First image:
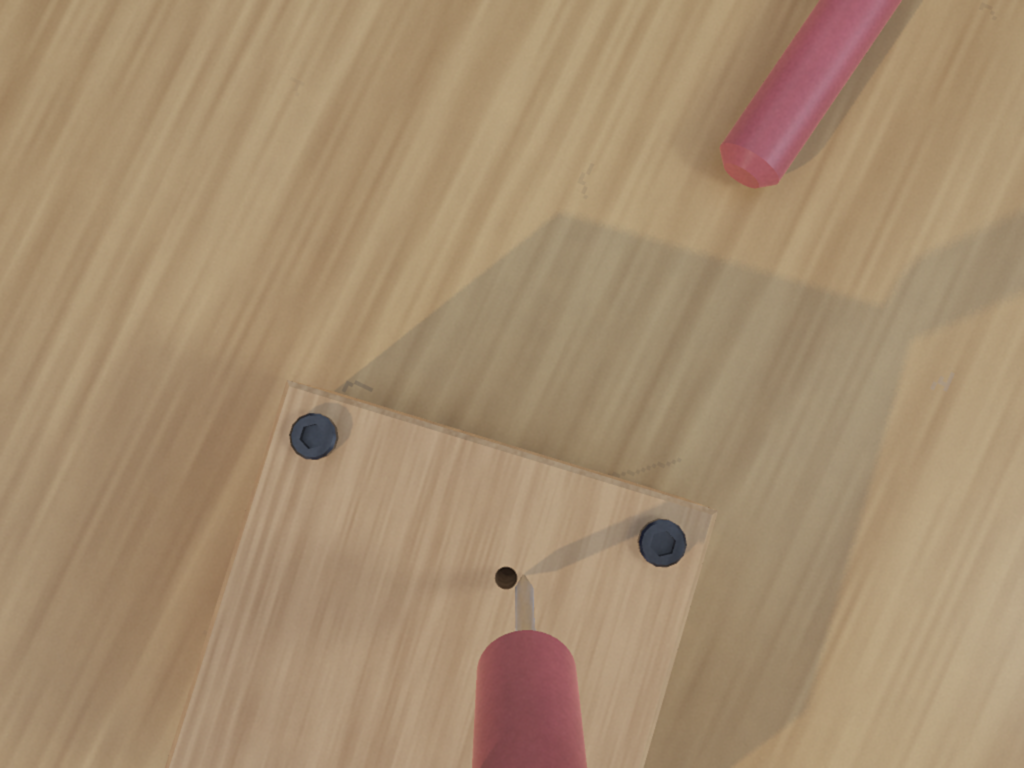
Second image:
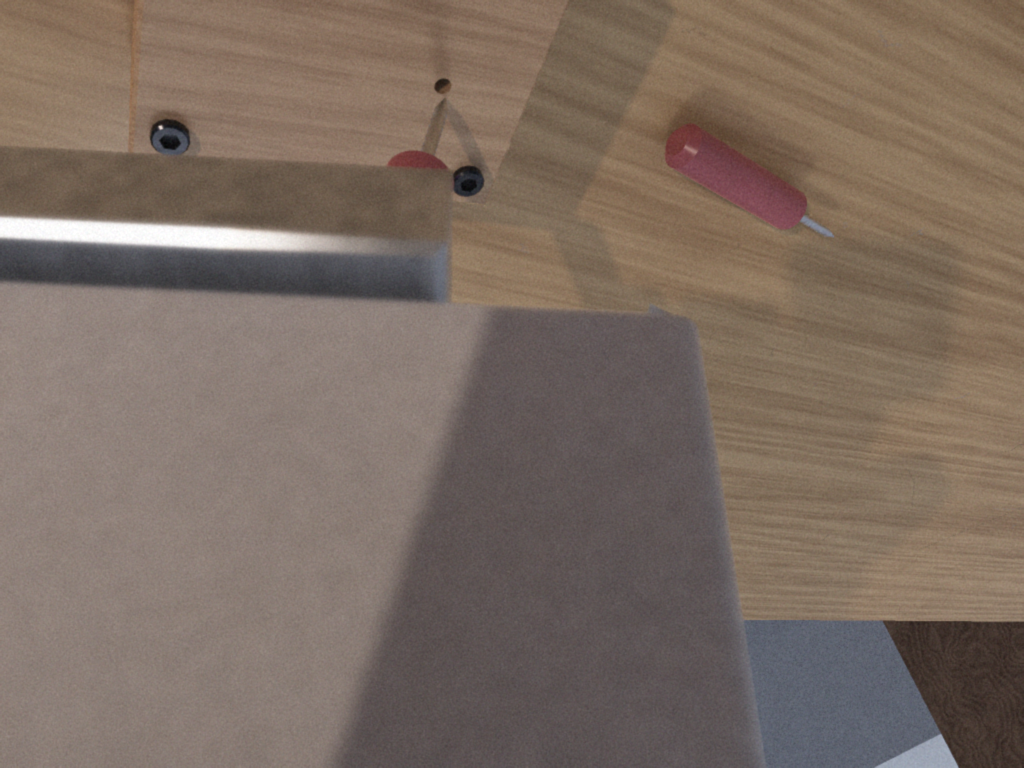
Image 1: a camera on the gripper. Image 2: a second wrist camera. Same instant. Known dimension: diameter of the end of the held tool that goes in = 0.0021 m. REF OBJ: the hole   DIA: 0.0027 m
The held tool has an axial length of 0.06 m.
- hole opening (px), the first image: (506, 578)
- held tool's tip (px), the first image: (523, 575)
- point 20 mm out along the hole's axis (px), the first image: (500, 606)
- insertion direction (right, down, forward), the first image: [0.02, 0.06, 1.00]
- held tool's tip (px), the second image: (445, 98)
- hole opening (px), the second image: (442, 86)
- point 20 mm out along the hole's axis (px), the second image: (469, 167)
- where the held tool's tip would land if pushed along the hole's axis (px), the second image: (444, 97)
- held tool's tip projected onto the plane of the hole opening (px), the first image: (523, 575)

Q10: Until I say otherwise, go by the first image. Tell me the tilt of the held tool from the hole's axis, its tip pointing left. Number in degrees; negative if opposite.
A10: 1.5

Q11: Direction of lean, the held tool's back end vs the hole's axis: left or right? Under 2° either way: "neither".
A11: neither

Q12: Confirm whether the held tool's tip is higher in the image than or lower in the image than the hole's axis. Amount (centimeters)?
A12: 0.03 cm higher

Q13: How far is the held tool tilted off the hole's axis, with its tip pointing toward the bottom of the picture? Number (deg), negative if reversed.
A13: -21.8

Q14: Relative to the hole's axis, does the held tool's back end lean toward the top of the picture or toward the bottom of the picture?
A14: down
